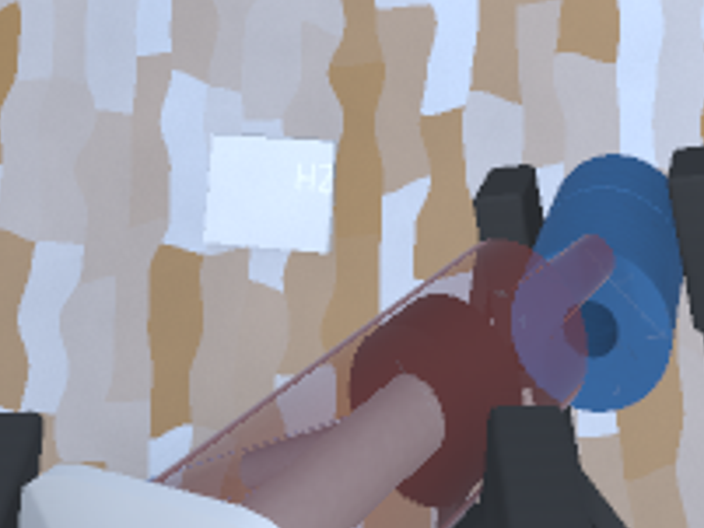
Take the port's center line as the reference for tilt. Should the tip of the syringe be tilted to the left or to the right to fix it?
The tip should be tilted to the left.
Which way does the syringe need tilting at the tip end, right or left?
Left
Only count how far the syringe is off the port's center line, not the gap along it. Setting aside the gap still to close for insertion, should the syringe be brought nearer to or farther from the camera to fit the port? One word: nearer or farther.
farther
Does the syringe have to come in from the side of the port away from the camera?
No
